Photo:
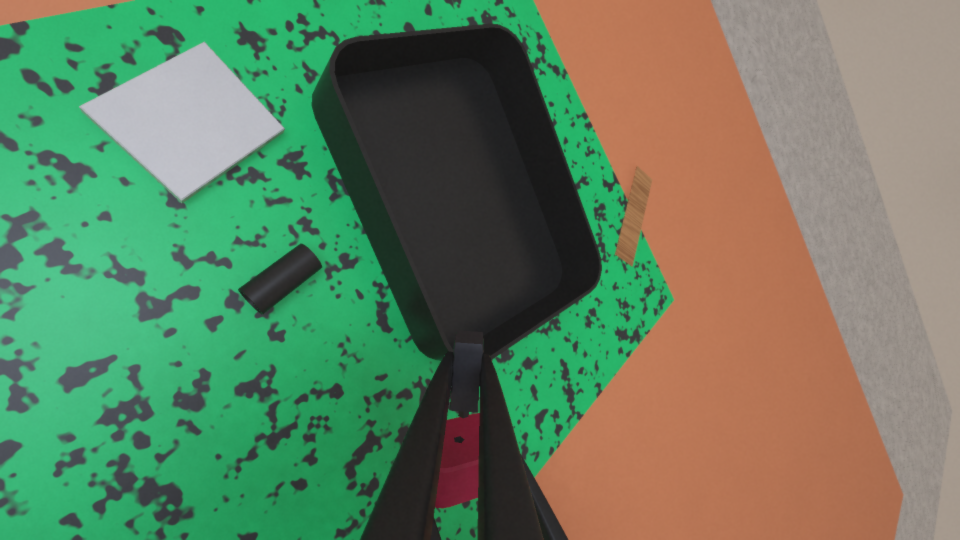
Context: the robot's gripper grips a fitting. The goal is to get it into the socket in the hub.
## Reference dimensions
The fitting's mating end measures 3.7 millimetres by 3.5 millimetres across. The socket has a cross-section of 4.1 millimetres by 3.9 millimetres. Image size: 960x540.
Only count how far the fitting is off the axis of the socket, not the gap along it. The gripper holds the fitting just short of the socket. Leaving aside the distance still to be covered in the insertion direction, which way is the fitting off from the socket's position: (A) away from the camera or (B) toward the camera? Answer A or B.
B
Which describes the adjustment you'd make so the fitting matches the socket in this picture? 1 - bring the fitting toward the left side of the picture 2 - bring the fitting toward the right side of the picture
1
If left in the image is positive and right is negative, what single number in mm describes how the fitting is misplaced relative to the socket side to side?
-1.0 mm
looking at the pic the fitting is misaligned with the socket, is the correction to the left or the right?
to the left
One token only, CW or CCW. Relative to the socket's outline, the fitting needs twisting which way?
CCW
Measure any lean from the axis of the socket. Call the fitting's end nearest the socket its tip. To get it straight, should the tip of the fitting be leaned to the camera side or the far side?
Lean it 2° to the far side.
